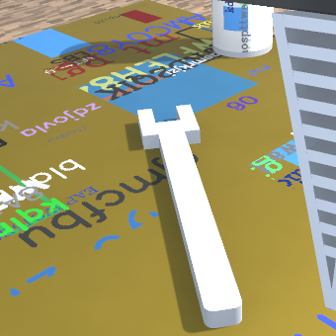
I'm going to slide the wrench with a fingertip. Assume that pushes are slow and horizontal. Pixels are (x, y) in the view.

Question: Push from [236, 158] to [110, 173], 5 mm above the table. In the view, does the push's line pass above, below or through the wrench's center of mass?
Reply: Above it

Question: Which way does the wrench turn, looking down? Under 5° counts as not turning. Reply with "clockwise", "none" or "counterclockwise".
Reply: counterclockwise
